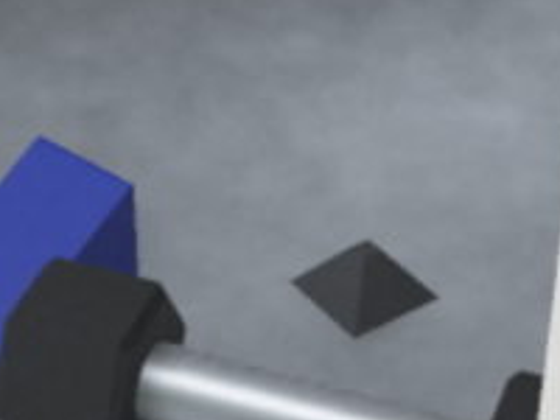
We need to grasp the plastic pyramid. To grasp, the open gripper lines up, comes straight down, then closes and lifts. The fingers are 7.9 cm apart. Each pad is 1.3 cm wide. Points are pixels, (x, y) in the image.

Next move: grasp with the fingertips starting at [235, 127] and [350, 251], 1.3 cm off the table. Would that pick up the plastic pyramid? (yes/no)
no
